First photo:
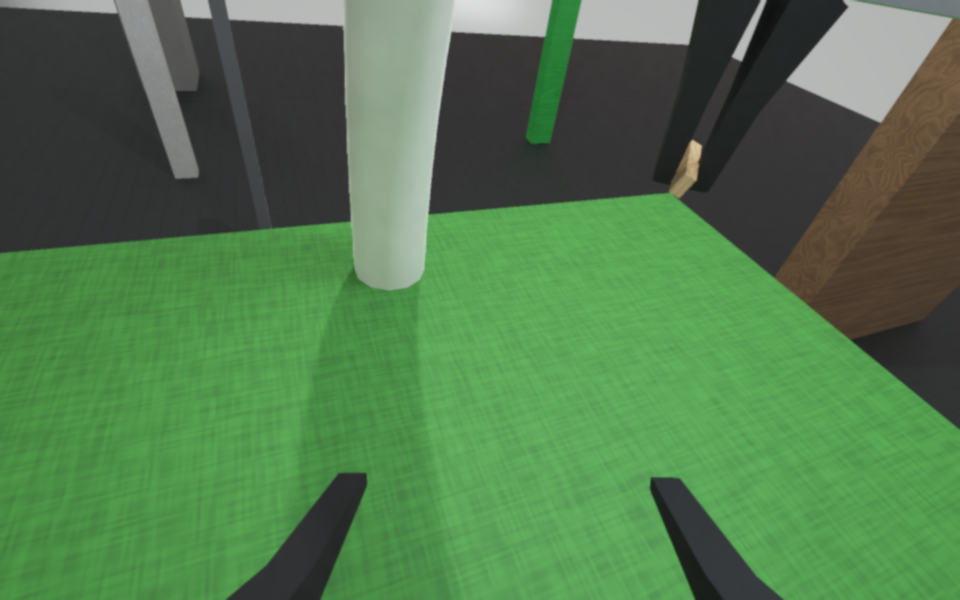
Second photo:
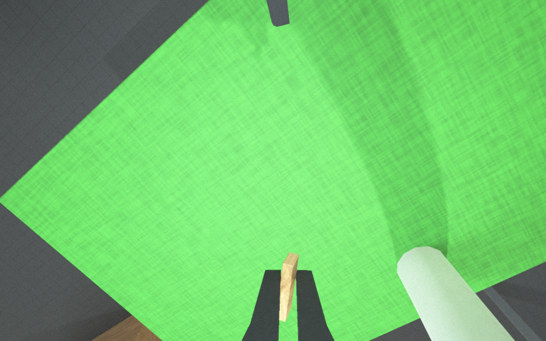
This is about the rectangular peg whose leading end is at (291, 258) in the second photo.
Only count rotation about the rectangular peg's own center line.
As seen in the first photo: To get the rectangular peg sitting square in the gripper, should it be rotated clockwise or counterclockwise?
counterclockwise
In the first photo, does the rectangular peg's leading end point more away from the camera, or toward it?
toward
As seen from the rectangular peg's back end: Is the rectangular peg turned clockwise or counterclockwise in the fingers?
counterclockwise
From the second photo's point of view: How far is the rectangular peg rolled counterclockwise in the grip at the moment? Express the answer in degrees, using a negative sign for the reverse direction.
-18
